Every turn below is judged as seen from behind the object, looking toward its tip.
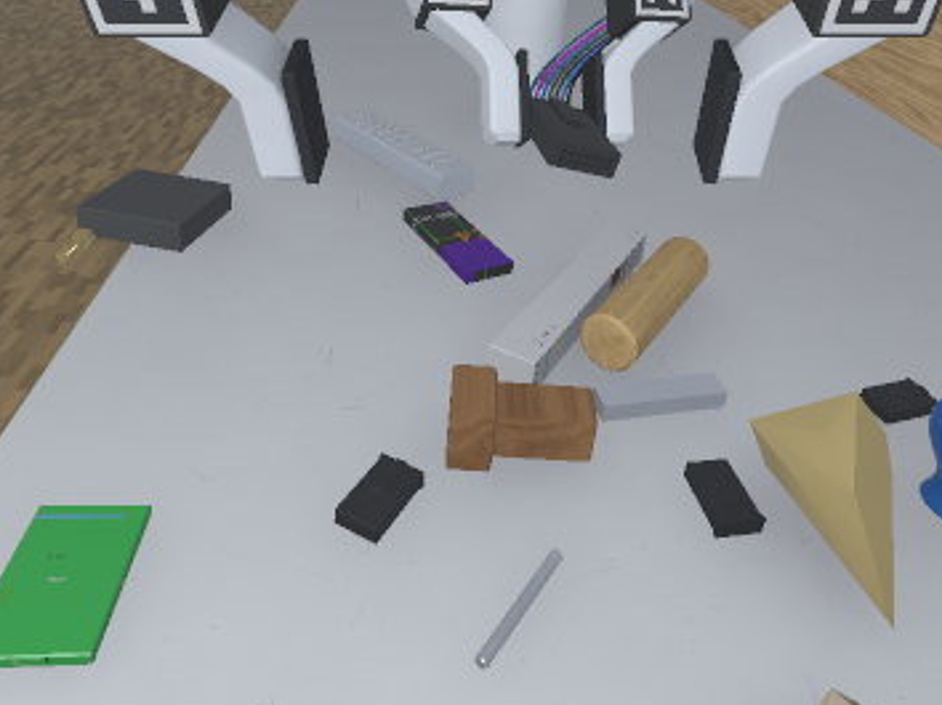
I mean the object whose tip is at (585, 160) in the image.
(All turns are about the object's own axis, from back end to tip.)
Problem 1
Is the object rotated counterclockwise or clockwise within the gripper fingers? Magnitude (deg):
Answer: 12.2° counterclockwise

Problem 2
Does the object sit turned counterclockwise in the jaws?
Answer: yes
